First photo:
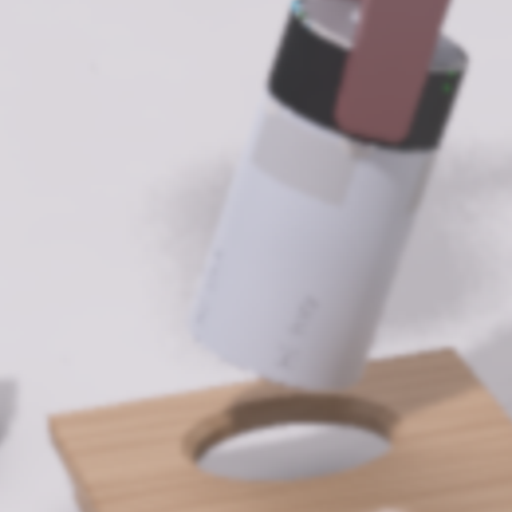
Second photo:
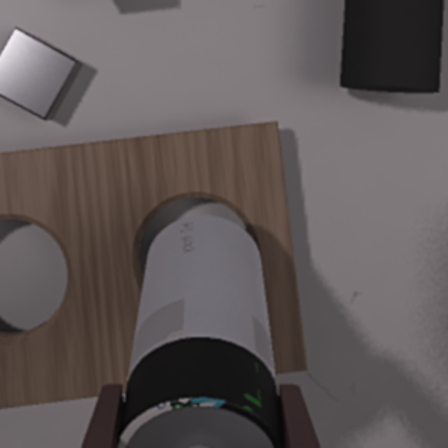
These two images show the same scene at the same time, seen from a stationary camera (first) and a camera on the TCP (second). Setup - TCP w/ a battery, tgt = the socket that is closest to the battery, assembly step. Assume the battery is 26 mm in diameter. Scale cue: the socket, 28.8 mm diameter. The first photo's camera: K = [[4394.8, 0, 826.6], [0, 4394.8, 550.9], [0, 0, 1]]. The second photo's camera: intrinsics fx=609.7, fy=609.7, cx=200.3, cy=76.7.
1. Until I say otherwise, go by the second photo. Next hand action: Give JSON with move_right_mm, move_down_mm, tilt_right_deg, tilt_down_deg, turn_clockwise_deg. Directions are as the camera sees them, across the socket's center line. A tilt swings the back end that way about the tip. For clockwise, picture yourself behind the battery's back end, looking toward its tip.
{"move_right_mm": -1.6, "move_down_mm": 1.2, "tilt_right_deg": 2, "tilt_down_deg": -23, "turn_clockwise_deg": 0}
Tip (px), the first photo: (274, 350)
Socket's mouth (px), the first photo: (292, 436)
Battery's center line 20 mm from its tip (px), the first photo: (316, 224)
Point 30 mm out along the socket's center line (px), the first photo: (272, 240)
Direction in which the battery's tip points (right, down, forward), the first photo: [-0.34, 0.88, 0.34]
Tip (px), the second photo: (203, 263)
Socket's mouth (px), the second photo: (196, 256)
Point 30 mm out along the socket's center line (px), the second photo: (197, 290)
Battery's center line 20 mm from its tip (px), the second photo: (202, 325)
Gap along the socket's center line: 12.8 mm
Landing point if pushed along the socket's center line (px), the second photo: (202, 251)
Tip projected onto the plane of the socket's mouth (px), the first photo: (282, 433)
